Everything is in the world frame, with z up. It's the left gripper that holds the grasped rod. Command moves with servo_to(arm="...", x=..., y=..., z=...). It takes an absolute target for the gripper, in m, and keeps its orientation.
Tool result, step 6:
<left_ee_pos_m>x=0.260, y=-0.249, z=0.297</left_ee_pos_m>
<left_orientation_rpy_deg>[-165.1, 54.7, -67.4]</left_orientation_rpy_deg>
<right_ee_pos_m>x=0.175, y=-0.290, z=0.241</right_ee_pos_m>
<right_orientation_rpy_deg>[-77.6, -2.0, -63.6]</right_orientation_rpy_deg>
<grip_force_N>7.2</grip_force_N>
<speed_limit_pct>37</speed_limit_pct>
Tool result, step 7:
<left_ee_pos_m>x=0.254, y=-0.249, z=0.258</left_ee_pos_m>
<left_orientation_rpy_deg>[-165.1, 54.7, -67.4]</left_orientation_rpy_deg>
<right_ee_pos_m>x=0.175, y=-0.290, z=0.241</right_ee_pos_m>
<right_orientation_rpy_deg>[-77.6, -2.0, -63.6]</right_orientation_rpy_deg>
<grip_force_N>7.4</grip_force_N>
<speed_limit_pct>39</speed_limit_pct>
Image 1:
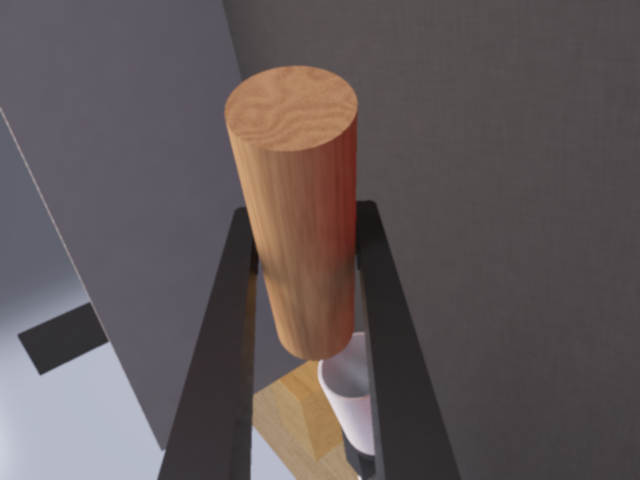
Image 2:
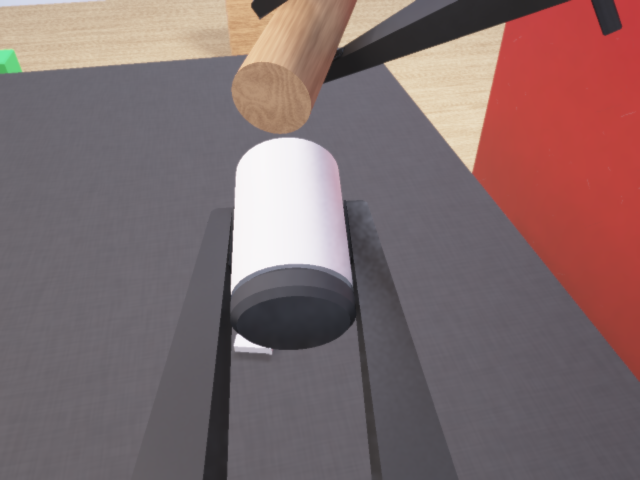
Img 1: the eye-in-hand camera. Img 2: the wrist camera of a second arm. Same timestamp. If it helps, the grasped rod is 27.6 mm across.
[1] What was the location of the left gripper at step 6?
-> x=0.260, y=-0.249, z=0.297
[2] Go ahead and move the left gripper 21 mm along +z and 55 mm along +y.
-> servo_to(arm="left", x=0.254, y=-0.194, z=0.279)
